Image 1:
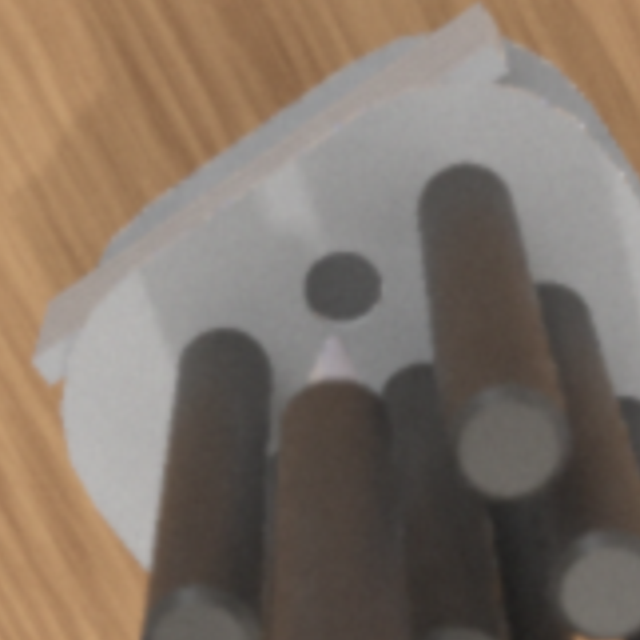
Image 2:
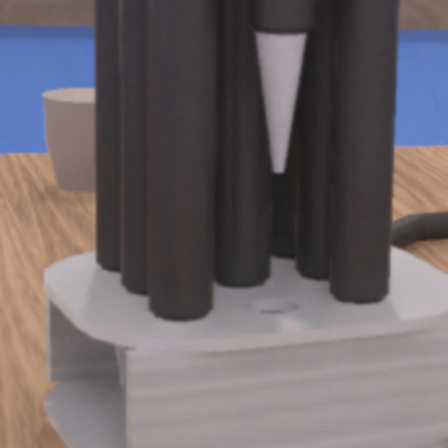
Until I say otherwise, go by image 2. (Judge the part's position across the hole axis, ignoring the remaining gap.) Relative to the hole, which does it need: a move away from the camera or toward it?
away
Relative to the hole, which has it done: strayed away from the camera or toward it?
toward
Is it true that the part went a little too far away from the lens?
No
